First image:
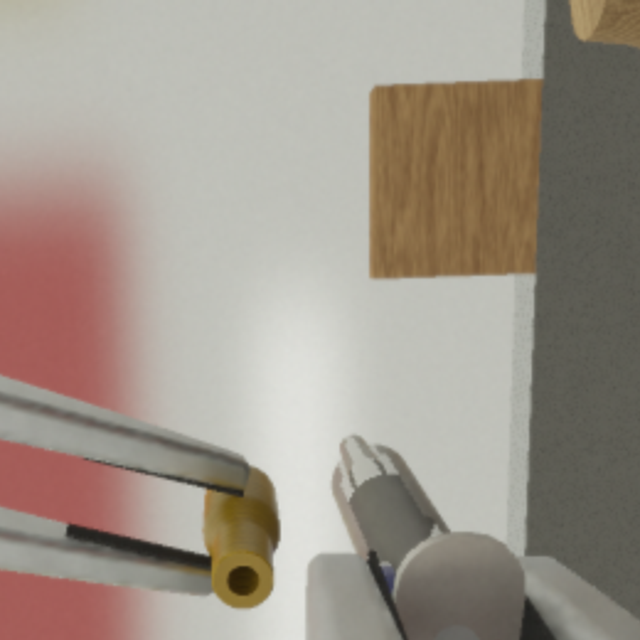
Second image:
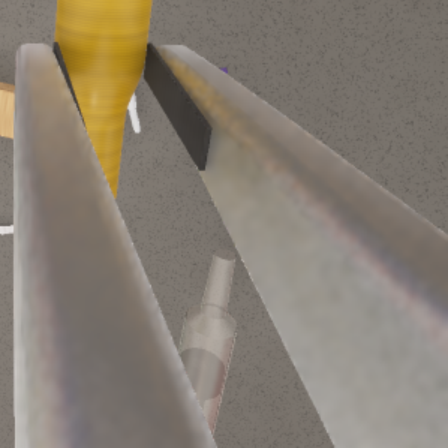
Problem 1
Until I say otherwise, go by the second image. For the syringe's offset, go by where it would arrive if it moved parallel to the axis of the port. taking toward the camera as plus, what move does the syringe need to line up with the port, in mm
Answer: +19.2 mm
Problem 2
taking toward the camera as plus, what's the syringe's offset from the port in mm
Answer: -19.2 mm
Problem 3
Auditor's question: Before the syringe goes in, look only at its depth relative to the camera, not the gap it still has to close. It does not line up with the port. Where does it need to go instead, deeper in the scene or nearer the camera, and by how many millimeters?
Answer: Nearer the camera, 19.2 mm
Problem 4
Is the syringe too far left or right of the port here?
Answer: right
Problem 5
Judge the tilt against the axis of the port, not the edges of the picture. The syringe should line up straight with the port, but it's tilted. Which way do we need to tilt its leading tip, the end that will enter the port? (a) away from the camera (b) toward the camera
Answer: a
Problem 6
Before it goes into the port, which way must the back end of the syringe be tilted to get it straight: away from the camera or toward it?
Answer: The back end must be tilted 2° toward the camera.
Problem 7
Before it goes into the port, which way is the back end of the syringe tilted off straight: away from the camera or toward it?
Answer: The back end is tilted 2° away from the camera.
